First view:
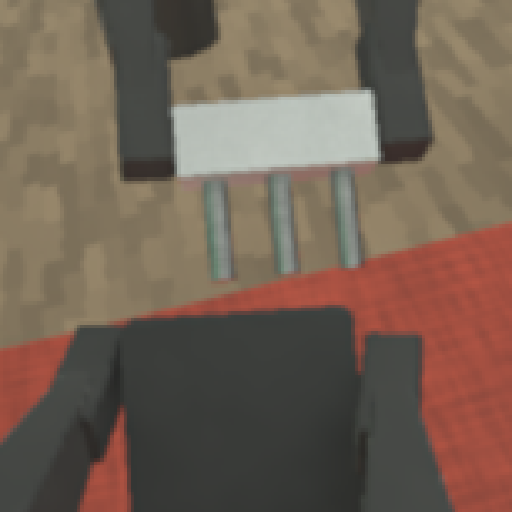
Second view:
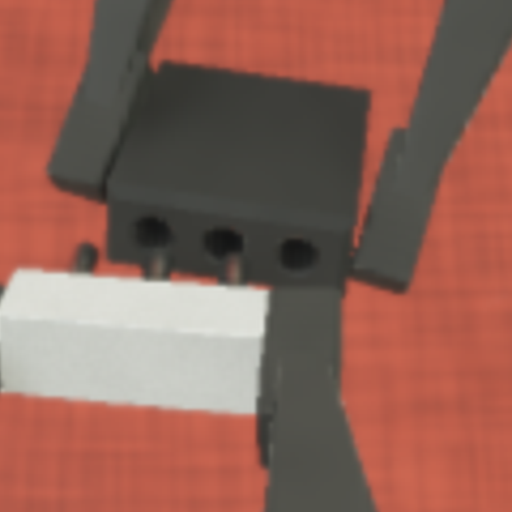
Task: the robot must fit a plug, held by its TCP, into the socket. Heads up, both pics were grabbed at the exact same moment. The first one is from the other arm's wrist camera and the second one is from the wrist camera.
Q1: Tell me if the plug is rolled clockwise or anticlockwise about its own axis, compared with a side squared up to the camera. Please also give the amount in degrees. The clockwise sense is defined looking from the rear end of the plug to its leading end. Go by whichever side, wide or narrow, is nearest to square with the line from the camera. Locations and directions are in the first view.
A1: 3 degrees anticlockwise
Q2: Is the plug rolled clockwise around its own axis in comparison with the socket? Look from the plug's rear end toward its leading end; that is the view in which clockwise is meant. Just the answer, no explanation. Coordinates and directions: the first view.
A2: No
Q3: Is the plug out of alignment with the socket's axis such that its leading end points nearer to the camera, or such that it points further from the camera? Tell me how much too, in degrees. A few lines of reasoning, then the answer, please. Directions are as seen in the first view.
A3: Leading end at (288, 274)
30 mm back along its center line: (272, 117)
If it were straight, that would be at (278, 124)
The difference has a component of 8.1 px nearer to the camera
At about 2.0 px/mm, that's 8.1 / 2.0 = 4.0 mm
Its rear end leans asin(4.0 / 30) = 8° that way, so its leading end points further from the camera
=> 8 degrees further
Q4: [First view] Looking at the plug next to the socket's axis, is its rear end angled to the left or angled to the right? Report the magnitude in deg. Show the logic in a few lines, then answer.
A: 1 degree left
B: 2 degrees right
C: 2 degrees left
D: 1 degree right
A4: Leading end at (288, 274)
30 mm back along its center line: (272, 117)
If it were straight, that would be at (278, 124)
The difference has a component of 6.1 px to the left
At about 5.21 px/mm, that's 6.1 / 5.21 = 1.2 mm
Its rear end leans asin(1.2 / 30) = 2° that way, so its leading end points to the right
=> C
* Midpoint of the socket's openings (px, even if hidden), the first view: (241, 317)
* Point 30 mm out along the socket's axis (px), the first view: (232, 164)
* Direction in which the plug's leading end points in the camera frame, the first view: [0.12, 0.98, -0.18]
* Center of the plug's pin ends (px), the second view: (160, 260)
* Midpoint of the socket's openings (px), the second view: (223, 246)
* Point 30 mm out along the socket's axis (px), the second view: (193, 361)
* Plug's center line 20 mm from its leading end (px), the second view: (140, 322)
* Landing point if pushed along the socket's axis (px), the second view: (168, 235)
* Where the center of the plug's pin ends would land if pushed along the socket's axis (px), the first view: (291, 313)
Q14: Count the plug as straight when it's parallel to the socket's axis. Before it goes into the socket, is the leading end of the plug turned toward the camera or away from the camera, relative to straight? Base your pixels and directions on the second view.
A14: away
